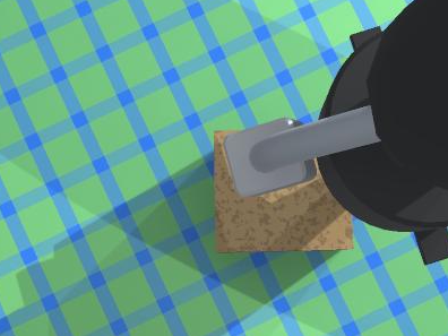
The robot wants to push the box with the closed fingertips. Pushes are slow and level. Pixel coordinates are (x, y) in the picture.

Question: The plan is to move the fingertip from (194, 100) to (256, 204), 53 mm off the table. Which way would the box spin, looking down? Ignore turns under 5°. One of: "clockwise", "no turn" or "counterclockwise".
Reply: counterclockwise
